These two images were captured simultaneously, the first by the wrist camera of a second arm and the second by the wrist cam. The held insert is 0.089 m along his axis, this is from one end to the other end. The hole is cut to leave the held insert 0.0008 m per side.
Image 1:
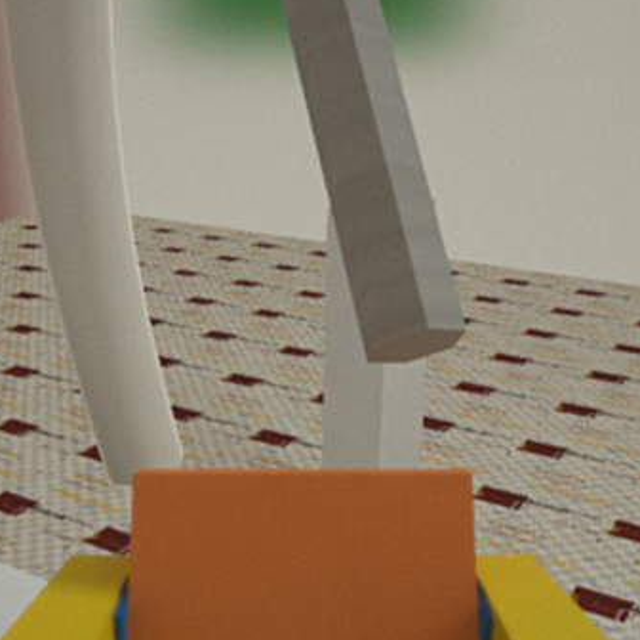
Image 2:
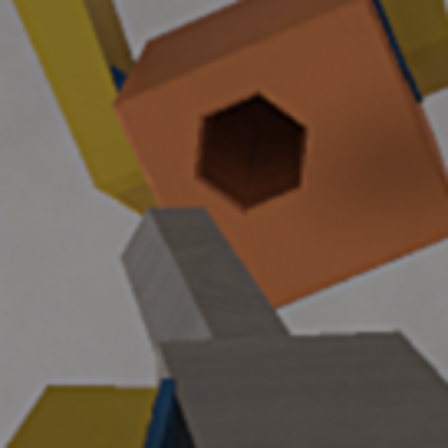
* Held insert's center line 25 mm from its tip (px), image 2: [207, 315]

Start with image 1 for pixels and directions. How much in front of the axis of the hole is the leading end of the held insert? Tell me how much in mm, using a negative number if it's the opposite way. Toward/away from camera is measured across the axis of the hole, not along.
-4

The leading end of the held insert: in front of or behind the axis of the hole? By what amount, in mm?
Behind, 4 mm
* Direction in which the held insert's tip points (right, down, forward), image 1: [0.21, 0.95, -0.22]
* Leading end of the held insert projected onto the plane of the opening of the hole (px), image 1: [420, 493]
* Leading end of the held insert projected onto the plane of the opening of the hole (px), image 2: [187, 212]
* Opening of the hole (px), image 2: [253, 153]
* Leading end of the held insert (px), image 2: [176, 255]
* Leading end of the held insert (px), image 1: [416, 346]

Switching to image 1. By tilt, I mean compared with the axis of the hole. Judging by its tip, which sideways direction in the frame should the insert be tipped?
Left

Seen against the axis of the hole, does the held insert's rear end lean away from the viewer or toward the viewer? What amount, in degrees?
Toward, 1°
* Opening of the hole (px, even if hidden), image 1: [331, 488]
